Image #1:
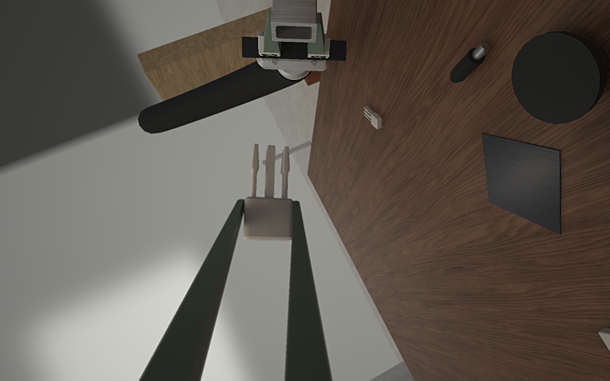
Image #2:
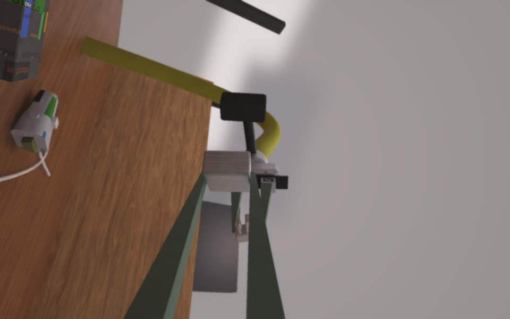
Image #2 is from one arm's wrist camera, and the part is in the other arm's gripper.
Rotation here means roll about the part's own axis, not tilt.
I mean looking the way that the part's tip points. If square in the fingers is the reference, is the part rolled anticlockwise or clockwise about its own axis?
clockwise
